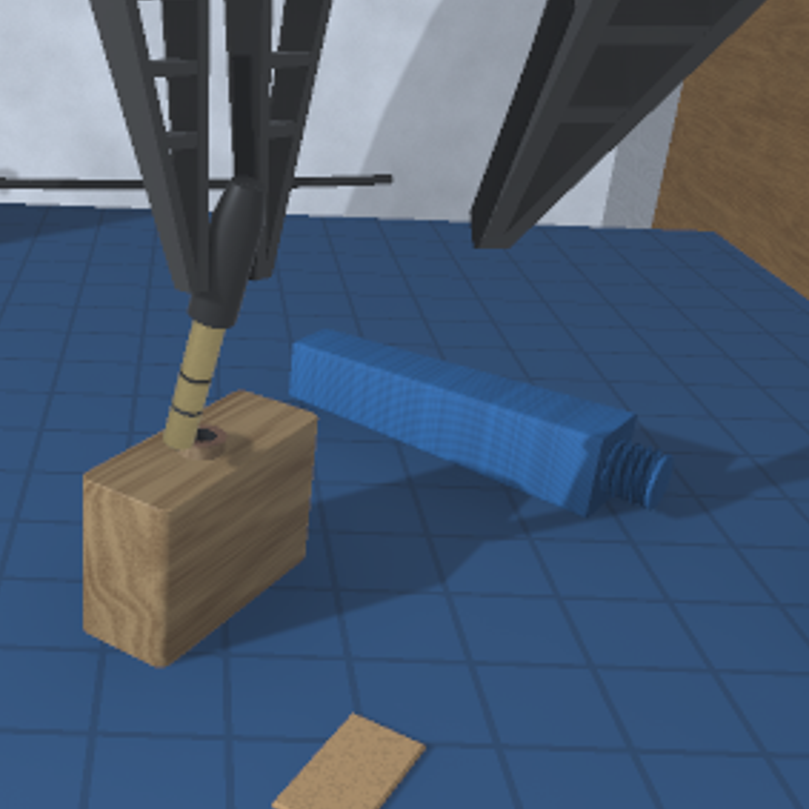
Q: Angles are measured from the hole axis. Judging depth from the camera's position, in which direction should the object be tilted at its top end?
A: Away from the camera's position
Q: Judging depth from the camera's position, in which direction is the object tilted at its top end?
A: Toward the camera's position
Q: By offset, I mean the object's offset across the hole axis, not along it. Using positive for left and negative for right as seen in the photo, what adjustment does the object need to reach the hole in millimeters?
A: -5 mm
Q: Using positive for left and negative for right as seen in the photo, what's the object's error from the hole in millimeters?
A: +5 mm
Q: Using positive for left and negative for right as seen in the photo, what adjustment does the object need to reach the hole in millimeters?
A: -5 mm
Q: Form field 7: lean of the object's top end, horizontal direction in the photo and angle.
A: Right, 11°
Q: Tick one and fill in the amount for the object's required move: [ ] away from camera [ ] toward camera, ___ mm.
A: Away from camera, 11 mm
